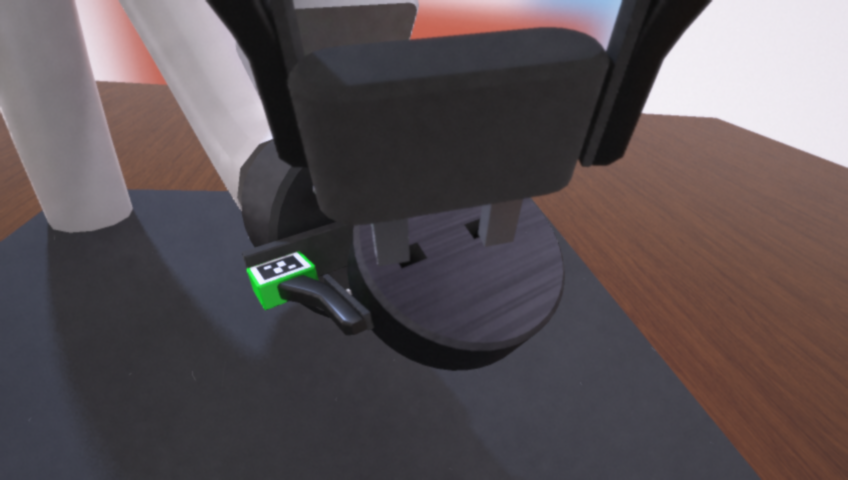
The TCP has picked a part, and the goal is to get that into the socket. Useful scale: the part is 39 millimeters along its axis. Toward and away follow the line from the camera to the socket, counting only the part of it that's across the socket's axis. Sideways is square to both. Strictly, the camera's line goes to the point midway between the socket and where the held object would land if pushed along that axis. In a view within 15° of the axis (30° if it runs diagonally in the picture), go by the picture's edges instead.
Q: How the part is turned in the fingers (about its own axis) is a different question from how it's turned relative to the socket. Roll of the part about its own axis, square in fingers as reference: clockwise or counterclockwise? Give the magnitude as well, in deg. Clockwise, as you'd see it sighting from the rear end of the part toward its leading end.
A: Counterclockwise, 13°
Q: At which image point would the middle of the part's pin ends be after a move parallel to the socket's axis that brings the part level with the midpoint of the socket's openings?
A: (427, 280)
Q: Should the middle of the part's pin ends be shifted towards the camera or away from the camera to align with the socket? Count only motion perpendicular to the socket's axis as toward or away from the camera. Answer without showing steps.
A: Away
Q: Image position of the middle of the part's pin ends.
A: (444, 248)
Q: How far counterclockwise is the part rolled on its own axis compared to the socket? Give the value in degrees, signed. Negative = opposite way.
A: -19
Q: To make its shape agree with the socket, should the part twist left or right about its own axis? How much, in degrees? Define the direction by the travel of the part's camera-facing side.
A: Right, 19°
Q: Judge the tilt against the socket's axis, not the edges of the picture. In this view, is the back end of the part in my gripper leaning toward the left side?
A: Yes
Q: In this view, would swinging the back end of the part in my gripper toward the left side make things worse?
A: Yes
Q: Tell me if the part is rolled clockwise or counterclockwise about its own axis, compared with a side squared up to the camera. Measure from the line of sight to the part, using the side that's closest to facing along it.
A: Counterclockwise
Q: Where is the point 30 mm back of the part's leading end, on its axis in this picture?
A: (451, 115)
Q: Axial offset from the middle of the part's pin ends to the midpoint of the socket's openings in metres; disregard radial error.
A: 0.0146 m
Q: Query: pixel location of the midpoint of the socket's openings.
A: (446, 240)
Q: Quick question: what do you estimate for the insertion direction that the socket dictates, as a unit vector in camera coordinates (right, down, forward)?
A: [-0.24, 0.54, 0.81]
